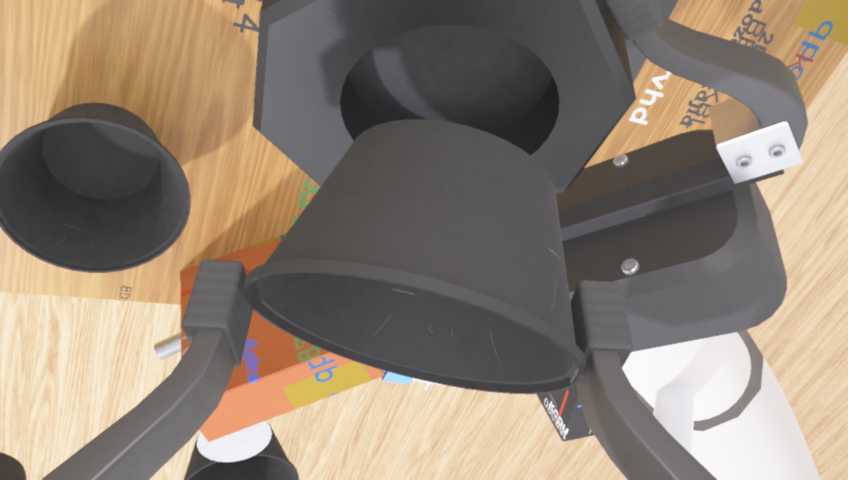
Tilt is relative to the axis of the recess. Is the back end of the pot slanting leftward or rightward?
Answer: It slants leftward.

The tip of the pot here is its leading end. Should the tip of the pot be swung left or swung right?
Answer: It should be swung left.

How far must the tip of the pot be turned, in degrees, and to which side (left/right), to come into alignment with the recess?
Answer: 12 degrees, left

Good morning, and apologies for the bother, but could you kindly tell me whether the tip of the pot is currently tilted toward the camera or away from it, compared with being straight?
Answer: Toward

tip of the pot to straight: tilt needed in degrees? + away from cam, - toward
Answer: +9°

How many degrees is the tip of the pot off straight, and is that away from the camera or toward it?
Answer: 9°, toward the camera

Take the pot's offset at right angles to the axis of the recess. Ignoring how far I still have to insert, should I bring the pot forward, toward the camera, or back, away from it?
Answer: I should bring it forward.
